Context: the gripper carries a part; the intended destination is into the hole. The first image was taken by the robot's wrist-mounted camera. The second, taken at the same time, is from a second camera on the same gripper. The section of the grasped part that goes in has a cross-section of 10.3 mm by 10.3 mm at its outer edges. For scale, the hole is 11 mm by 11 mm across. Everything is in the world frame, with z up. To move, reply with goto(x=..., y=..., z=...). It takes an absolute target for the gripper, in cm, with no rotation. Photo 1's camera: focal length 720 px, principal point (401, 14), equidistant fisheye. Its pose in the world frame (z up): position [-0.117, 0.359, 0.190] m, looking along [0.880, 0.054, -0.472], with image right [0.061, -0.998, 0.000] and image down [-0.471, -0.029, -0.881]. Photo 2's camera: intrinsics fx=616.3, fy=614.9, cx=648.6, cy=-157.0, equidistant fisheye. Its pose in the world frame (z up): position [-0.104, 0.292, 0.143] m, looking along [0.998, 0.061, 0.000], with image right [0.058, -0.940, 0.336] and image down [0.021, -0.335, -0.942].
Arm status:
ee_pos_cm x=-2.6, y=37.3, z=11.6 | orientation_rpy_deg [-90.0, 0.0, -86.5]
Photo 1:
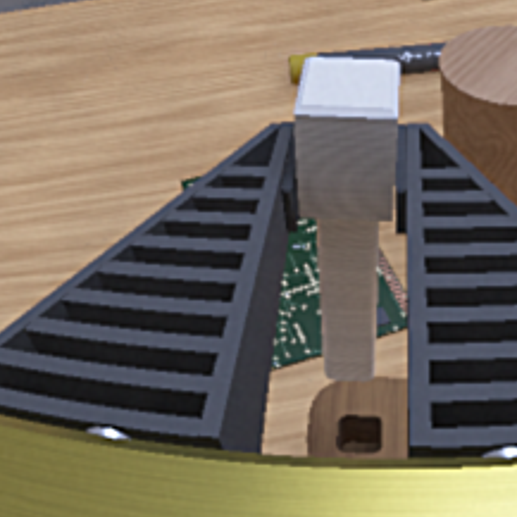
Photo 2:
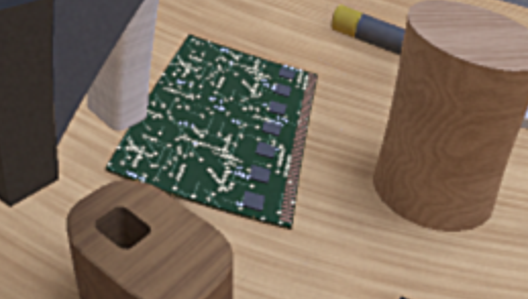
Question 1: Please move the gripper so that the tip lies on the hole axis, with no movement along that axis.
goto(x=-2.6, y=37.2, z=11.6)
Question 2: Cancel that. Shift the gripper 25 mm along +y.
goto(x=-2.6, y=39.8, z=11.6)
